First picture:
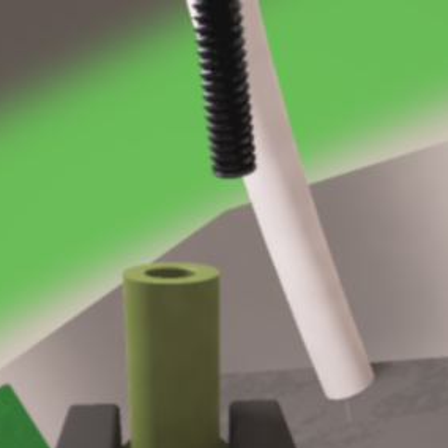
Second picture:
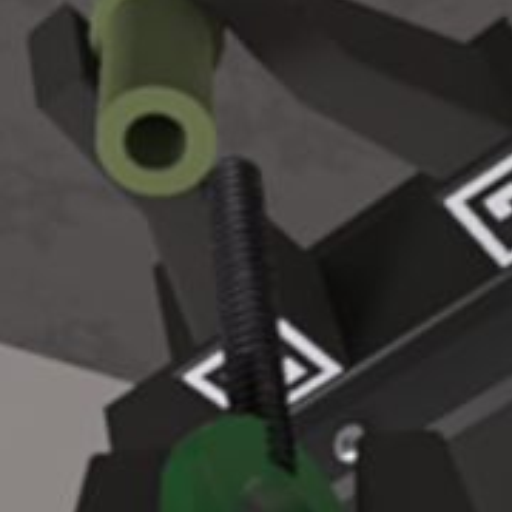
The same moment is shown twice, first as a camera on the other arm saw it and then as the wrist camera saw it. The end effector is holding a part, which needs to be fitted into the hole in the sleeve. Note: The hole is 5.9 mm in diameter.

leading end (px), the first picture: (234, 171)
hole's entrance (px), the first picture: (171, 272)
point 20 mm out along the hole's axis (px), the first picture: (166, 81)
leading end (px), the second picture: (233, 176)
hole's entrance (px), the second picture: (156, 142)
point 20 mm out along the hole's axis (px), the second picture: (154, 262)
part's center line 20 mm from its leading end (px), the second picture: (253, 362)
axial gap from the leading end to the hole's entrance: 11.2 mm
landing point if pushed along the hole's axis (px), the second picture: (229, 114)
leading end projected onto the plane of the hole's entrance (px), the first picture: (234, 275)
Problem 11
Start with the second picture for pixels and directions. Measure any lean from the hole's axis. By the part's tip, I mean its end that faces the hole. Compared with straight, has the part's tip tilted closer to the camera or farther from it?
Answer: Closer to the camera.
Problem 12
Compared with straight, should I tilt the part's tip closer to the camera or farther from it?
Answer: Farther from the camera.
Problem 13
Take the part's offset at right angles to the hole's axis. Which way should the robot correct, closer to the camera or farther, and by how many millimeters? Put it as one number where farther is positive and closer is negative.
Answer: +2.8 mm
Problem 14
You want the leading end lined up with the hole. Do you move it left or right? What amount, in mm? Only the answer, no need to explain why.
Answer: left, 6.8 mm
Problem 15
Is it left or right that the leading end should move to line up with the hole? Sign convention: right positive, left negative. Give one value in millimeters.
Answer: -6.8
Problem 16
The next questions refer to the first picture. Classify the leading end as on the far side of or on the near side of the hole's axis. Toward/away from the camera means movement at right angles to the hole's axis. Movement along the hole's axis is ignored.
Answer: near side
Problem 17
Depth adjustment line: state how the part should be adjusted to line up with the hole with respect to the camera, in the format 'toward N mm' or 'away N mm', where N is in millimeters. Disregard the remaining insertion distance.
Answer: away 1.8 mm
